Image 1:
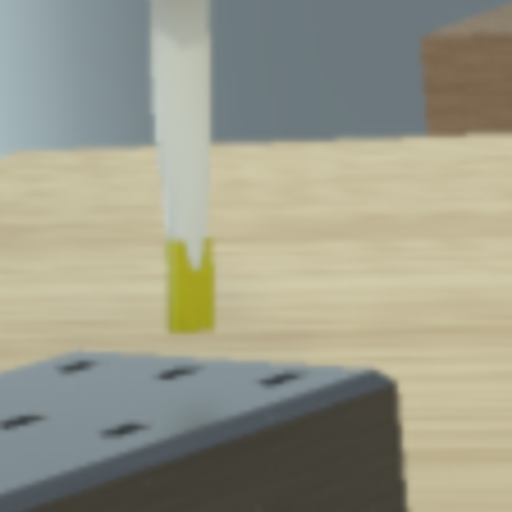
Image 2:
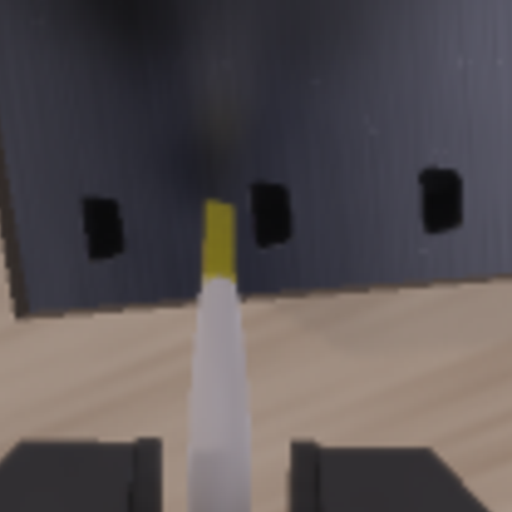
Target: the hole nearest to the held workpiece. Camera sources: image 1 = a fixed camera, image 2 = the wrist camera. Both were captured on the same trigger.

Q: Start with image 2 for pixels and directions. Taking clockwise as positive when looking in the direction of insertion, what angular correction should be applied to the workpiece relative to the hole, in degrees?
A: -8°
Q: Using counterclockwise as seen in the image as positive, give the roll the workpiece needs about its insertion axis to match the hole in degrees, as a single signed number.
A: 8
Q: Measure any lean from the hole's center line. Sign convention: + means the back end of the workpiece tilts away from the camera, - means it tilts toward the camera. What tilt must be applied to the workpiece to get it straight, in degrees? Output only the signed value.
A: -5
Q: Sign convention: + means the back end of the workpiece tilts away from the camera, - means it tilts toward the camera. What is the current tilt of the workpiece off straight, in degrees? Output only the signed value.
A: +5
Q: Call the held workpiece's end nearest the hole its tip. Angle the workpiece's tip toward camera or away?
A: away
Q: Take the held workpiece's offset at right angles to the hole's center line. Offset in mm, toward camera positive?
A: 1.6 mm
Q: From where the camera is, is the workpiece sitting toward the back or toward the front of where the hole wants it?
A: front
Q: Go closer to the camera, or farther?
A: Farther.
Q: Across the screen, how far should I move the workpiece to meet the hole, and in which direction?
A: 4.0 mm to the right
